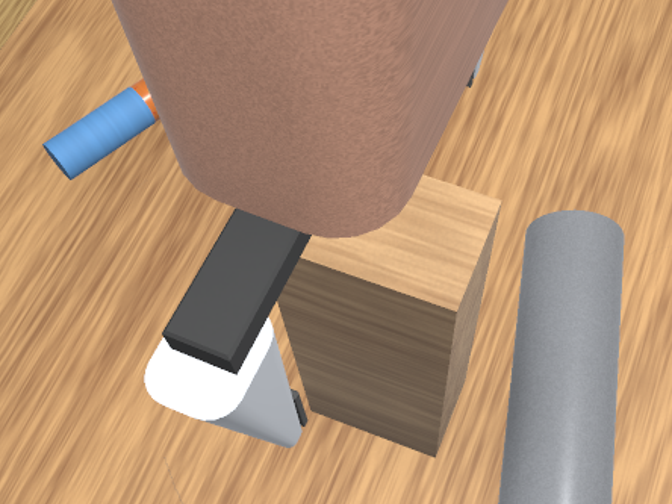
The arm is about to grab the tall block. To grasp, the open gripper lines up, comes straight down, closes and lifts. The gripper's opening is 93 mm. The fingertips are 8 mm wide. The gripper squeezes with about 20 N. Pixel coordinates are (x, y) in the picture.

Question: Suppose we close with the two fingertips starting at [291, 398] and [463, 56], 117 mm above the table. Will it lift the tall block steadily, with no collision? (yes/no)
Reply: no
